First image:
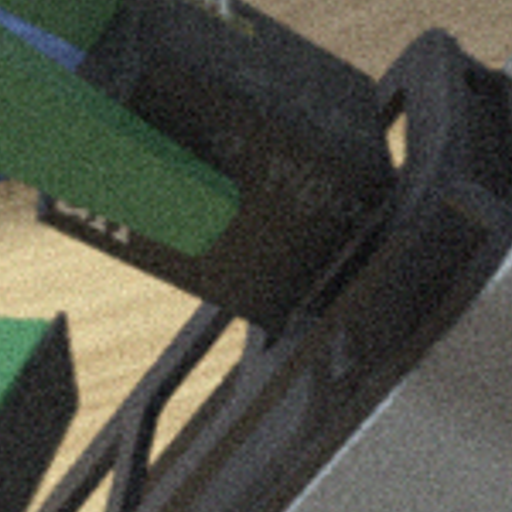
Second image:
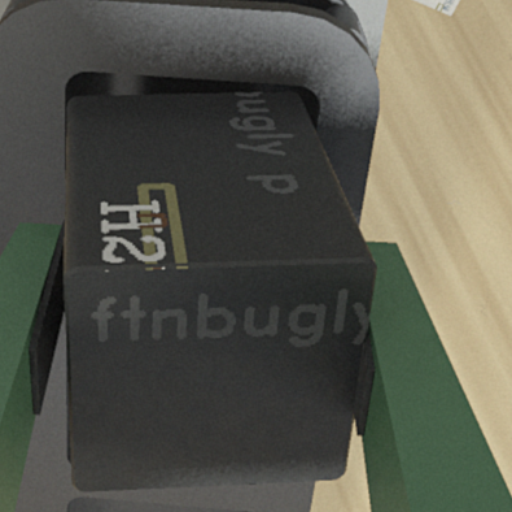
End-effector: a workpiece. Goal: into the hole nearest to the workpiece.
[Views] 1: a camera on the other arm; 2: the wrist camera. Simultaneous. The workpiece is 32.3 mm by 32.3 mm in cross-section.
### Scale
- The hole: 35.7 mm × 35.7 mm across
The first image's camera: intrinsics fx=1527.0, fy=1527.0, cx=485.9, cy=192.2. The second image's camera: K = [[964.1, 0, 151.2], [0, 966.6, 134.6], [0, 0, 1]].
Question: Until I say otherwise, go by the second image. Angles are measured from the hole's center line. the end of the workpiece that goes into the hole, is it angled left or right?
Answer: left
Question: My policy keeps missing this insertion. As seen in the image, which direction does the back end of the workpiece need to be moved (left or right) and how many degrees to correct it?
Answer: Left, 8.2 degrees
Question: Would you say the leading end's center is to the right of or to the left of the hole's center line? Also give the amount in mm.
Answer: 0.5 mm left
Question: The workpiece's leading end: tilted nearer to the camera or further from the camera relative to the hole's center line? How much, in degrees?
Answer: 0.5° further
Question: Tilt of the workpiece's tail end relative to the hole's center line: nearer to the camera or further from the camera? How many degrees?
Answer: 0.5° nearer
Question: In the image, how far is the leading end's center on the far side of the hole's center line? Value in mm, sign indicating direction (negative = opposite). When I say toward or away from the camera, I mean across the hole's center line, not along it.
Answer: -0.6
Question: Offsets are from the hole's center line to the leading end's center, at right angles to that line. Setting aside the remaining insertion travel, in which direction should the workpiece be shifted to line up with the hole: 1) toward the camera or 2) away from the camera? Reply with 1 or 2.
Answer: 2
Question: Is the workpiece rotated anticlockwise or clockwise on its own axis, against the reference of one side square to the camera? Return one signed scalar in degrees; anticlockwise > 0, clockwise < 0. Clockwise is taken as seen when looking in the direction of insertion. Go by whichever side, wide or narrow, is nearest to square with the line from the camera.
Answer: -10.2
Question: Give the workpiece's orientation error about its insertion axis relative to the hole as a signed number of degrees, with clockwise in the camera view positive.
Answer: -1.5°
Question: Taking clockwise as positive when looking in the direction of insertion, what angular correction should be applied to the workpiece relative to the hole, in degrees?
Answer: 1.5°
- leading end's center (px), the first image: [325, 202]
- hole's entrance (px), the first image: [335, 215]
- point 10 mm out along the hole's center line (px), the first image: [281, 181]
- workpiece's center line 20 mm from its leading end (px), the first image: [213, 142]
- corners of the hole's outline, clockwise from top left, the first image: [404, 80], [404, 189], [261, 360], [278, 236]
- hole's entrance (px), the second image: [185, 188]
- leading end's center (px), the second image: [182, 193]
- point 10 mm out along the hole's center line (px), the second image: [182, 226]
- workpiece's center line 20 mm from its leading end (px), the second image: [197, 277]
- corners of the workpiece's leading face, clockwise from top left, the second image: [66, 94], [301, 90], [283, 279], [73, 286]
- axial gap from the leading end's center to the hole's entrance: 2.4 mm
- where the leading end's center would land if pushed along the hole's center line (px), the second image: [182, 184]
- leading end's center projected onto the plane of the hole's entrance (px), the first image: [338, 210]
